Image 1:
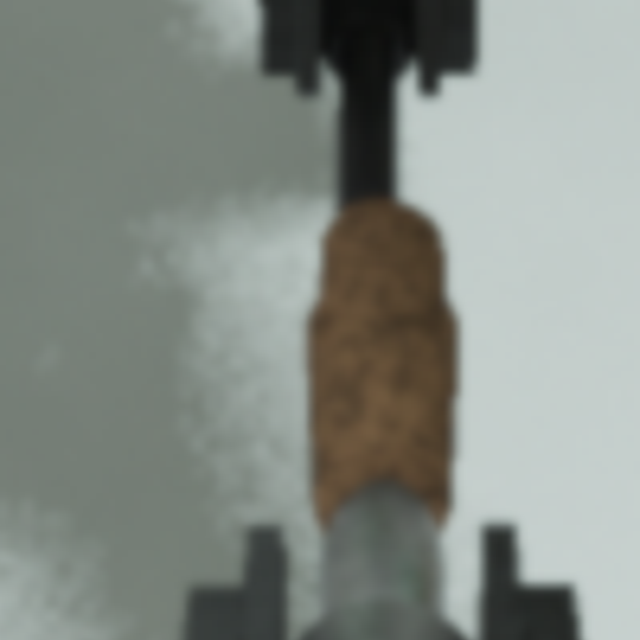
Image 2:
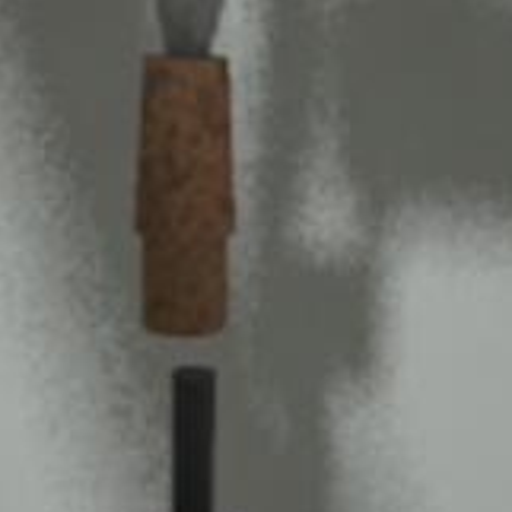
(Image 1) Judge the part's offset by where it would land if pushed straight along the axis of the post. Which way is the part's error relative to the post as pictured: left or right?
Right
